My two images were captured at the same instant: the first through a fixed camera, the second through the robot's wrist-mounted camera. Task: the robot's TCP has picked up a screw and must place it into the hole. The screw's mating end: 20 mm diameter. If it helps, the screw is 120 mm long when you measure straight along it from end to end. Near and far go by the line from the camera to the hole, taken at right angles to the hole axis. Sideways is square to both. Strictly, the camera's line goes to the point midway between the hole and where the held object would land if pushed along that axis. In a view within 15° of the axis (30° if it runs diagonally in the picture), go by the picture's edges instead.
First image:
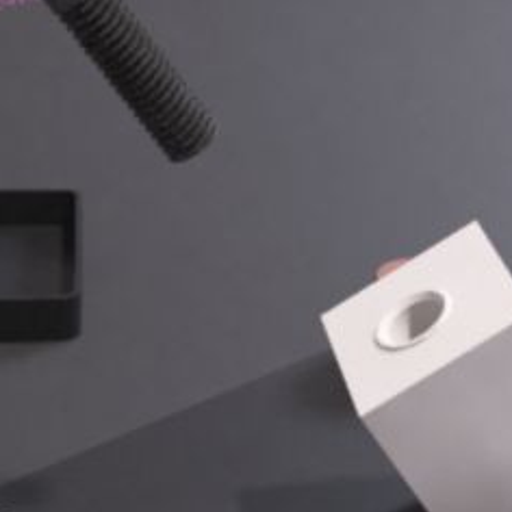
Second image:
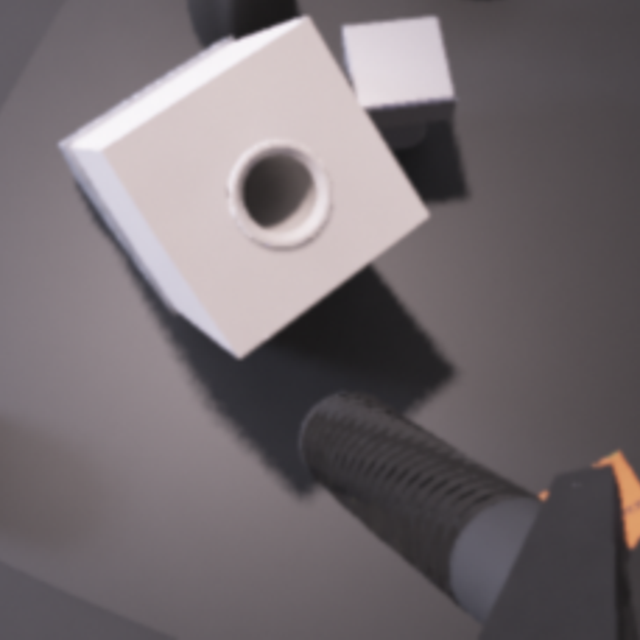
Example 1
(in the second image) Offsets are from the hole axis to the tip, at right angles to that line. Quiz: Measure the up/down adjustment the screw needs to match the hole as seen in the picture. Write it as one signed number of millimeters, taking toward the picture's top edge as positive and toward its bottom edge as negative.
+43.8 mm
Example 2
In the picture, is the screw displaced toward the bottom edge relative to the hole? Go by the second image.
Yes
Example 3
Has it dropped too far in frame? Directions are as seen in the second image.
Yes
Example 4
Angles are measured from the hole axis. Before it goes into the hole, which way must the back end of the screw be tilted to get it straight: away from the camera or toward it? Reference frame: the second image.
The back end must be tilted 2° toward the camera.
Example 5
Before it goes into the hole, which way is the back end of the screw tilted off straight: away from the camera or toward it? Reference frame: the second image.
The back end is tilted 2° away from the camera.
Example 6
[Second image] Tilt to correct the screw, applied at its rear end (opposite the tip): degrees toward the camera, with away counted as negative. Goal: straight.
2°
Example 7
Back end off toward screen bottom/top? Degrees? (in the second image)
Toward screen bottom, 2°
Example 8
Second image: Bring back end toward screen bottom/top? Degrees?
Toward screen top, 2°
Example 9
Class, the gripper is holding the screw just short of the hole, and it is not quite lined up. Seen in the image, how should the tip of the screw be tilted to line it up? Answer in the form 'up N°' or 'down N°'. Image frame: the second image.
down 2°
